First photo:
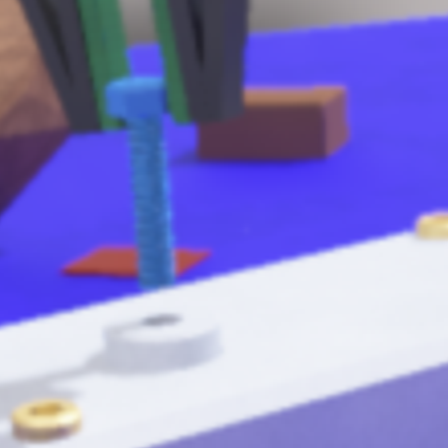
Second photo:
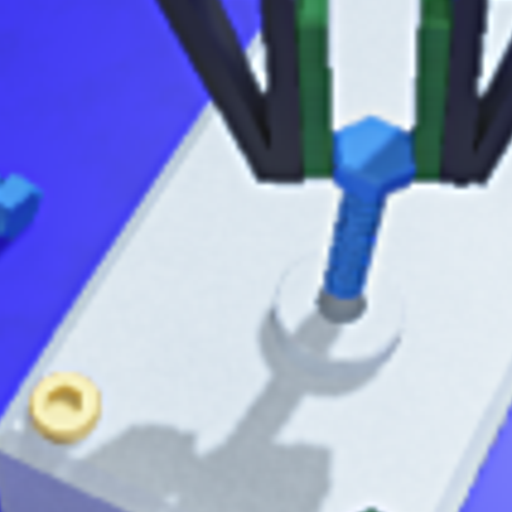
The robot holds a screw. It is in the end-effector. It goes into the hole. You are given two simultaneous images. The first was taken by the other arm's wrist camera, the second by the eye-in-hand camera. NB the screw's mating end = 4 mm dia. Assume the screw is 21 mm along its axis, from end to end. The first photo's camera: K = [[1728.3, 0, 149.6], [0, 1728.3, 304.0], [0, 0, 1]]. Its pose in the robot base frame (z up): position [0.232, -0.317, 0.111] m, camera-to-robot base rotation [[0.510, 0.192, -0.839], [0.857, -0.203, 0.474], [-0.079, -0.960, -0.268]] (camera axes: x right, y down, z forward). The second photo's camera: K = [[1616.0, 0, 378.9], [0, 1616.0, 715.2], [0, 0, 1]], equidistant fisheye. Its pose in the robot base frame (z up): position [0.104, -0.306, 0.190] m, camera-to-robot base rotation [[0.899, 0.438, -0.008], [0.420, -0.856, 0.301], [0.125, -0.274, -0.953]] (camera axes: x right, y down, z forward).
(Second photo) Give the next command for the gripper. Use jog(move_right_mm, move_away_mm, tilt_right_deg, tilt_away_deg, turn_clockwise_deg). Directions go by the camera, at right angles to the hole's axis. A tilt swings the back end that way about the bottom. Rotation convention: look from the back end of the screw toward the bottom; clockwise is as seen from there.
jog(0.0, 0.1, 0, 0, 0)
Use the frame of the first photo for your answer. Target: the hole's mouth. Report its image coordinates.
x=161, y=320
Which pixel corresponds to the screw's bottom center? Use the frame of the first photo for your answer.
x=157, y=286
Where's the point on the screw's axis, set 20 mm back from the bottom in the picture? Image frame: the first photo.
x=142, y=93
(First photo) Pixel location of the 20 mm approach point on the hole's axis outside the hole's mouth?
x=145, y=129
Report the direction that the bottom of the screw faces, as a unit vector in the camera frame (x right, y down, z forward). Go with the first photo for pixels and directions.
[0.07, 0.96, 0.27]
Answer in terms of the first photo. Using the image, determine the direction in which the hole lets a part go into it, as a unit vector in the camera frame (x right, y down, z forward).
[0.08, 0.96, 0.27]
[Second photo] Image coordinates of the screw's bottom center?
x=344, y=282
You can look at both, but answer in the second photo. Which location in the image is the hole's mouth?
x=341, y=302
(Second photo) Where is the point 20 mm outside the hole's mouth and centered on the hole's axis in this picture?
x=366, y=179
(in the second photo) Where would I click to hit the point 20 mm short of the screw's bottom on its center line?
x=373, y=154
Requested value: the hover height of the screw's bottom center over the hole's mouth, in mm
4 mm
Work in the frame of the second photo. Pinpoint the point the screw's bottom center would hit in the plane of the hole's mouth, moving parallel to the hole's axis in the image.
x=340, y=303
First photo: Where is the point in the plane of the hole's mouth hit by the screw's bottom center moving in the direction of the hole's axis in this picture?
x=160, y=320
